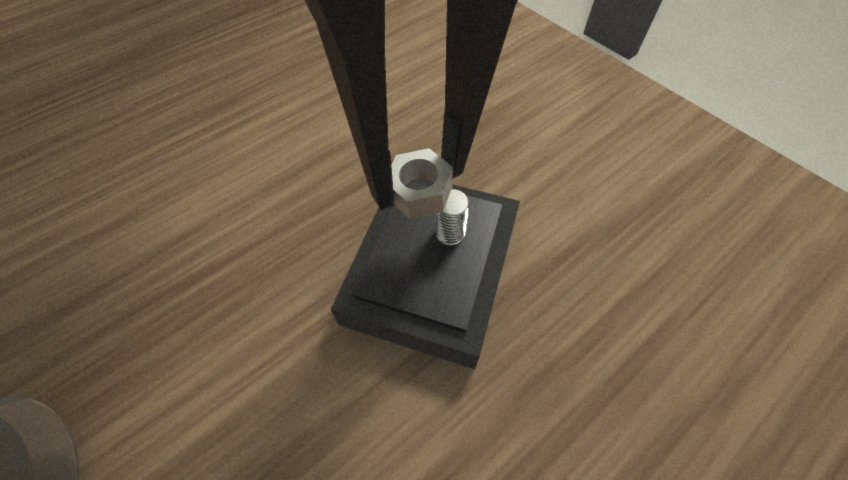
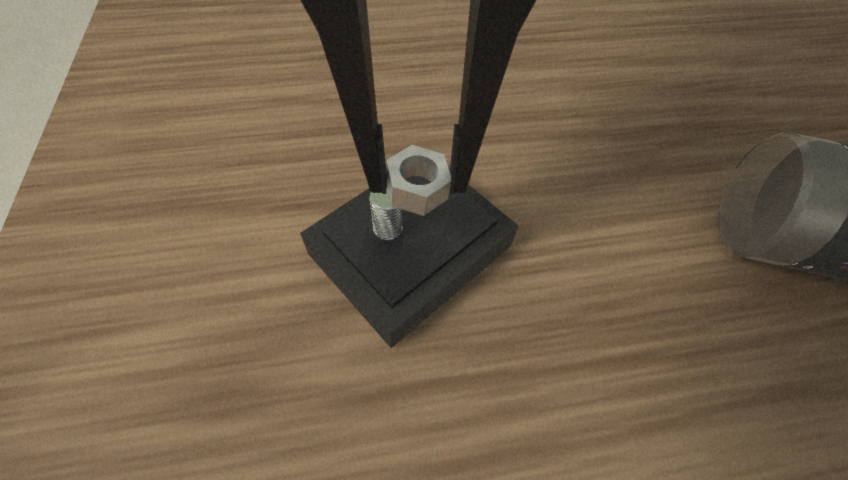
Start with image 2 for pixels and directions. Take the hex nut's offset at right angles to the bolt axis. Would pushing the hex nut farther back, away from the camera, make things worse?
No
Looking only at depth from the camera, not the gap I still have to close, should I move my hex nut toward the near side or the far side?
Toward the far side.
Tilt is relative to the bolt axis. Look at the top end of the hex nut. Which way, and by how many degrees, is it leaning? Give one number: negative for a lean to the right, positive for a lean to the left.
-3.2°
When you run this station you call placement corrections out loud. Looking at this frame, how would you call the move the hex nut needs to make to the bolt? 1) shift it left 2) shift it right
1
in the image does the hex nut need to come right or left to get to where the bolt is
left
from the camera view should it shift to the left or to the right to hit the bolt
to the left
